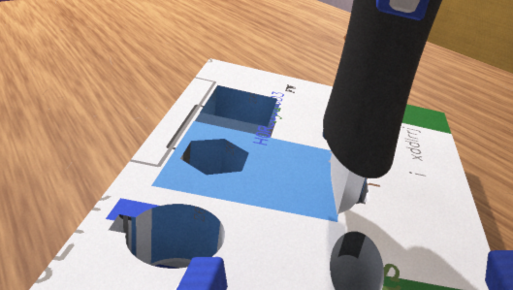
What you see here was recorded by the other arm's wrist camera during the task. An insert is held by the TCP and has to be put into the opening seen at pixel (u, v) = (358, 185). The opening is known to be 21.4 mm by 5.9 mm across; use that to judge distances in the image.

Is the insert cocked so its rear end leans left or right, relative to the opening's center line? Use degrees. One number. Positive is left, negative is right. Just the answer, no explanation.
1
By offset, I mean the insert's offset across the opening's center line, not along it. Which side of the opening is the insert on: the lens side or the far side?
the lens side
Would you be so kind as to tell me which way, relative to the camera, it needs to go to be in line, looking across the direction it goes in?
Away from the camera
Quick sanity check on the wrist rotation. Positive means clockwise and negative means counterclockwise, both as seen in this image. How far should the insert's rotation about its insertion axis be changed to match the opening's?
10°
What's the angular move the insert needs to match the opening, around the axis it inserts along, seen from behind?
10 degrees clockwise
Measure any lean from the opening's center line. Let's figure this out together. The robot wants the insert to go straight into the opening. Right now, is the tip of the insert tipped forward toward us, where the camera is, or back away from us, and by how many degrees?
Back away from us, 2 degrees.
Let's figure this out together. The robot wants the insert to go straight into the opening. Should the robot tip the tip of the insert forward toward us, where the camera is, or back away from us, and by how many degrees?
Forward toward us, 2 degrees.
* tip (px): (341, 196)
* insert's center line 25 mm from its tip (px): (361, 121)
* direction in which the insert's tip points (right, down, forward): [-0.22, 0.80, 0.55]
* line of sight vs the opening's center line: 56°
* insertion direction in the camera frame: [-0.24, 0.82, 0.52]
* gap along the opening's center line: 5.0 mm
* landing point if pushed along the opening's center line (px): (337, 210)
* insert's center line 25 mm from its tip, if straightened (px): (363, 119)
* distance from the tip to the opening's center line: 15.7 mm
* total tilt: 3°
